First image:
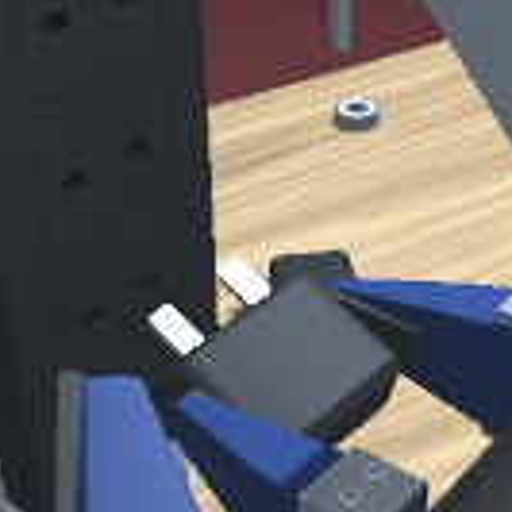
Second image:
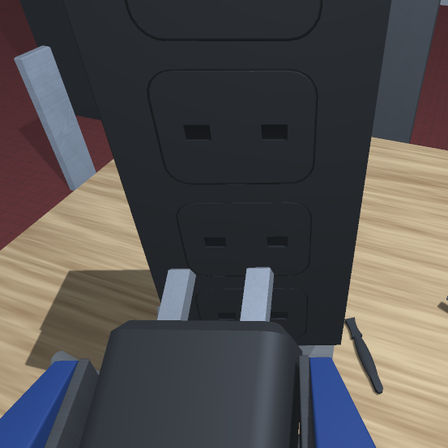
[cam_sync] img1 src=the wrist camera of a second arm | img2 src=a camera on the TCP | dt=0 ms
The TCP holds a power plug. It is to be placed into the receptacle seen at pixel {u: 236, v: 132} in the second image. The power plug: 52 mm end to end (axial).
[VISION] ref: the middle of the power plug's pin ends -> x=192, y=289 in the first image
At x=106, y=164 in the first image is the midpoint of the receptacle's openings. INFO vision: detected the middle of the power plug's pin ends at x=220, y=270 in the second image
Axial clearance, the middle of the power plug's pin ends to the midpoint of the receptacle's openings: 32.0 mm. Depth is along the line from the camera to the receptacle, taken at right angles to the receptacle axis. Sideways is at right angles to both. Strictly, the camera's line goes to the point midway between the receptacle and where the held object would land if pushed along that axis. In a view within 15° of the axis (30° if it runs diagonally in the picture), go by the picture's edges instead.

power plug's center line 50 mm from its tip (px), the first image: x=330, y=428
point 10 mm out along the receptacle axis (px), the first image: x=133, y=177
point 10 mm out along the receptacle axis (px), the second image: x=233, y=151
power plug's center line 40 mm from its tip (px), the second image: x=194, y=438
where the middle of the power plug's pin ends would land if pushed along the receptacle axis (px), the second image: x=231, y=196
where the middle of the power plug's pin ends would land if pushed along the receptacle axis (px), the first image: x=104, y=244

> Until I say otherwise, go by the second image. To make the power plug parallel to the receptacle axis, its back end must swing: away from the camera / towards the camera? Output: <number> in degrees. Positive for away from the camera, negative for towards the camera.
-20

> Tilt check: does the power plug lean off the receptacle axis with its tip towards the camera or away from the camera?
towards

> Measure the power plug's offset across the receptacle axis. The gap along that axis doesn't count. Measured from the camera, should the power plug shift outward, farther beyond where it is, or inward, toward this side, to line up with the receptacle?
Inward

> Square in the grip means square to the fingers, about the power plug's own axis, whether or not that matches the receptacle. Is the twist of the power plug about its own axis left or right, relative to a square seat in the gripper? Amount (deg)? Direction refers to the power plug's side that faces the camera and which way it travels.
left, 12 degrees

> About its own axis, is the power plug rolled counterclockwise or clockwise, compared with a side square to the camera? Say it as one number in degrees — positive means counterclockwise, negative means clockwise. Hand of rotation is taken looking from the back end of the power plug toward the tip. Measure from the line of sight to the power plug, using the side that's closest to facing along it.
23

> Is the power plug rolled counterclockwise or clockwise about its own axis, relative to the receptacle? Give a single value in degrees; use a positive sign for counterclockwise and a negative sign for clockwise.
11

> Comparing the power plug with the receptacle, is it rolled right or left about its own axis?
left
